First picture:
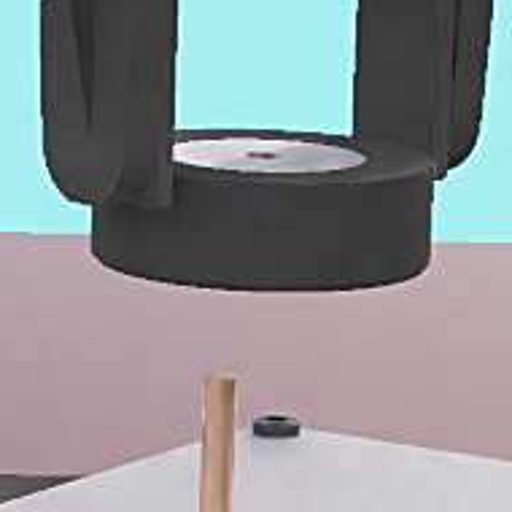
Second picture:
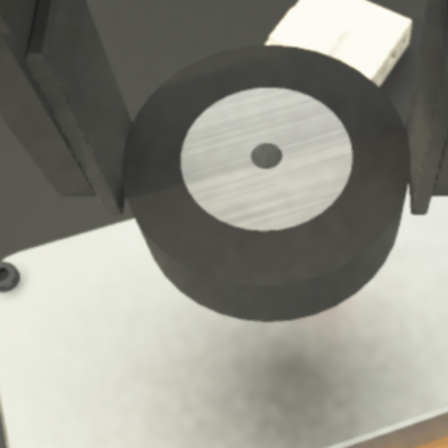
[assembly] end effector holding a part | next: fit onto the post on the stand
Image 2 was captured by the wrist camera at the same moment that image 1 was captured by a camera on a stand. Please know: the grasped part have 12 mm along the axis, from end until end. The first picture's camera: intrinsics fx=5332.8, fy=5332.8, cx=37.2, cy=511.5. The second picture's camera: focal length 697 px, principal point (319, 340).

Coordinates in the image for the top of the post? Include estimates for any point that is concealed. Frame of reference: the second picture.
(333, 217)

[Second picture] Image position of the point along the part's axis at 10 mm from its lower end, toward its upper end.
(267, 164)

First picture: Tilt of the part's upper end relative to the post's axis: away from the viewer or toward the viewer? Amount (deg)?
0°

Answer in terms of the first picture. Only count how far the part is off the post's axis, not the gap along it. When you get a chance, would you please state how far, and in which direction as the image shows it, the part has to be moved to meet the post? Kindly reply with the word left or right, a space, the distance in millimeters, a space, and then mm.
left 3.7 mm

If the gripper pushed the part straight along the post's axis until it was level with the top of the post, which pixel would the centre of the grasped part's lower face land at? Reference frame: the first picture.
(255, 359)

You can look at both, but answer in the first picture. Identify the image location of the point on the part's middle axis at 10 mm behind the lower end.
(263, 172)

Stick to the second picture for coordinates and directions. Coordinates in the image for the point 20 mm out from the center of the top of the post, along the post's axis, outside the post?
(335, 138)

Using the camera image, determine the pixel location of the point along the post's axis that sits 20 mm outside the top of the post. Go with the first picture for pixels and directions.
(227, 193)

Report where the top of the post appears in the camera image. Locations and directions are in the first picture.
(220, 375)

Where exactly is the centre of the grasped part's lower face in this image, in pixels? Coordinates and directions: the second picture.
(272, 206)

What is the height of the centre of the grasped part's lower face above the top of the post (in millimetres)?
10.9 mm

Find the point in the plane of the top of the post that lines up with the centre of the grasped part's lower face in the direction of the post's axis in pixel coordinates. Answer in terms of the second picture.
(276, 243)

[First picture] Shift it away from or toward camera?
Toward

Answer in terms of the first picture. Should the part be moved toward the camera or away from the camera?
toward the camera

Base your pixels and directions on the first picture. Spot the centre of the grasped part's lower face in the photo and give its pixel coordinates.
(259, 262)

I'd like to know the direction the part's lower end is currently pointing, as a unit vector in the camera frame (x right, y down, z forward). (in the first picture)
[-0.03, 0.97, 0.23]
